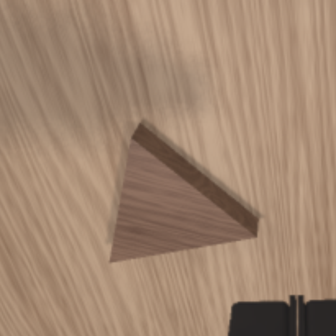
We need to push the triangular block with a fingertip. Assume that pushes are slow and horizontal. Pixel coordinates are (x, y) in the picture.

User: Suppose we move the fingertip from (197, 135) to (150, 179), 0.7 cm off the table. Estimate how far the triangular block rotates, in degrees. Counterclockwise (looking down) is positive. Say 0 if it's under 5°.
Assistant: 41
